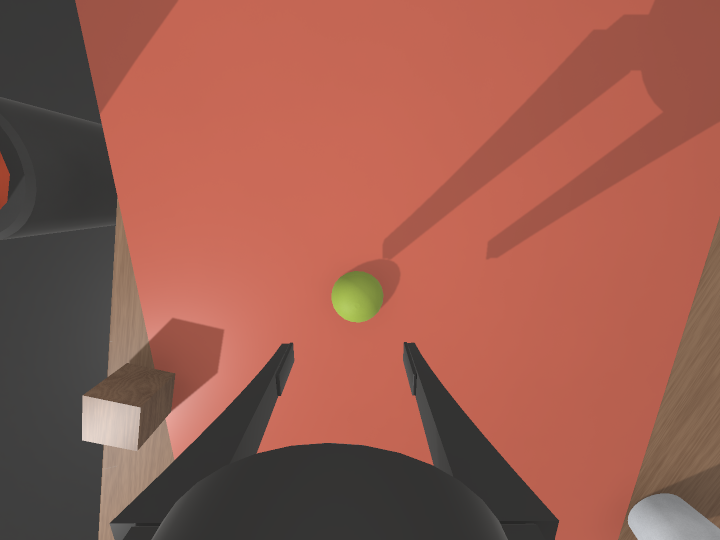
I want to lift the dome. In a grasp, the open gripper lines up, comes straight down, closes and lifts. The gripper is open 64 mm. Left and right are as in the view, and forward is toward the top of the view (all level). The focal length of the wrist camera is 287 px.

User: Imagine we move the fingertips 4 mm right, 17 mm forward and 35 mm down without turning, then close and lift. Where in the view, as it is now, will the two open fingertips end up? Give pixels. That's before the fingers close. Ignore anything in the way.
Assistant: (310, 302) and (403, 302)

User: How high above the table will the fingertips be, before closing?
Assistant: 12 mm

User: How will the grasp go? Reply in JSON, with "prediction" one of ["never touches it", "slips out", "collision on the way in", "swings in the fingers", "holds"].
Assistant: {"prediction": "slips out"}

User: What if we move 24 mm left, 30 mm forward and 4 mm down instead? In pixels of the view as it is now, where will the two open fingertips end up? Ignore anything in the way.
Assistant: (249, 300) and (361, 300)
